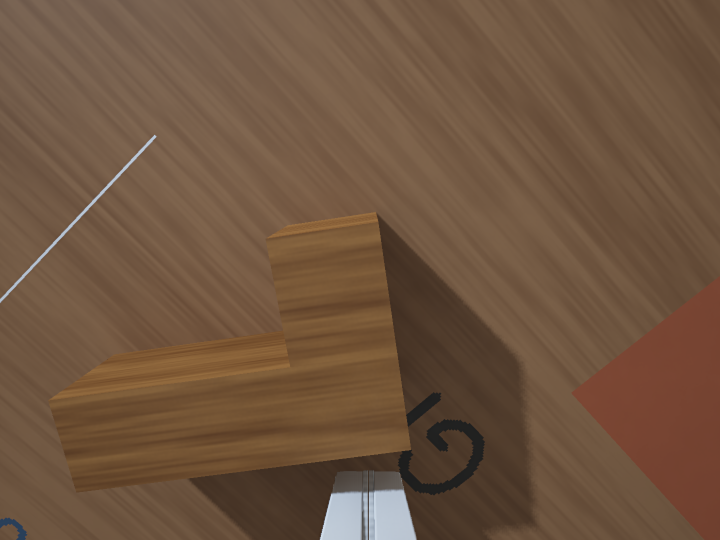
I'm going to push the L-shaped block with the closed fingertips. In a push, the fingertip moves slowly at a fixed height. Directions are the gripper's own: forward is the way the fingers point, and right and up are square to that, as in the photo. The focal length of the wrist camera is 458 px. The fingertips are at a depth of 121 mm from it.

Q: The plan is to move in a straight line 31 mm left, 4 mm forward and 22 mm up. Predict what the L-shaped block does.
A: It slides, and turns clockwise by about 10° (seen from above).

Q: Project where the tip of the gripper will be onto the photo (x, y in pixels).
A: (246, 400)

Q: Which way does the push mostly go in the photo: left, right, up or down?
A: left

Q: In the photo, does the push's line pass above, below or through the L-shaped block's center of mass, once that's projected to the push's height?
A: Below it

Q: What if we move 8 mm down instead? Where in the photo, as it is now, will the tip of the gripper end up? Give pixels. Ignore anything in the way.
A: (368, 500)
